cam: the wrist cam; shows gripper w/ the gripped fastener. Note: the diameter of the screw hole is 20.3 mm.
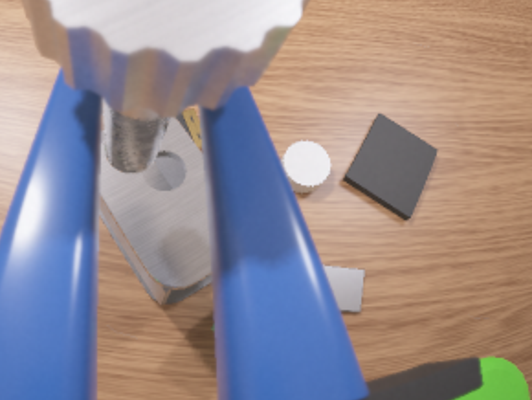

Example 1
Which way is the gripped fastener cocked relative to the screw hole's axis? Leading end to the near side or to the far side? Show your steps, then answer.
If it were straight, the gripped fastener would be seen about 26° from end-on
It's seen about 18° from end-on
Its rear end leans 26 - 18 = 8° to the near side, so its leading end points to the far side
Final answer: Far side

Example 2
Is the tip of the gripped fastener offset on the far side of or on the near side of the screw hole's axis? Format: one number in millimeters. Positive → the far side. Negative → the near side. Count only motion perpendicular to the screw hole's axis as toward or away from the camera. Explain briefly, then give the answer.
Leading end at (130, 149), screw hole at (164, 170)
Gap along the axis ≈ 42.1 mm
Pushed straight in, it lands at (132, 189)
Its miss has a component of 19.5 px to the near side
Scale that way ≈ 2.02 px/mm
Offset = 19.5 / 2.02 = 9.7 mm
Final answer: -9.7

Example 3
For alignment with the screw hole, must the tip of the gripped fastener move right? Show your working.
Leading end at (130, 149), screw hole at (164, 170)
Gap along the axis ≈ 42.1 mm
Pushed straight in, it lands at (132, 189)
Its miss has a component of 31.2 px left
Scale that way ≈ 2.22 px/mm
Offset = 31.2 / 2.22 = 14.1 mm
Final answer: Yes

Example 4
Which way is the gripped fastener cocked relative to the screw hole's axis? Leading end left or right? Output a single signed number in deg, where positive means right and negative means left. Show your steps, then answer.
Leading end at (130, 149)
50 mm back along its center line: (140, 92)
If it were straight, that would be at (126, 69)
The difference has a component of 15.4 px right
At about 3.72 px/mm, that's 15.4 / 3.72 = 4.1 mm
Its rear end leans asin(4.1 / 50) = 5° that way, so its leading end points left
Final answer: -5

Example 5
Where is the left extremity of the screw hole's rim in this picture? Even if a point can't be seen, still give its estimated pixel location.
(142, 170)

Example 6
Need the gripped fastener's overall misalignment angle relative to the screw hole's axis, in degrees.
9°
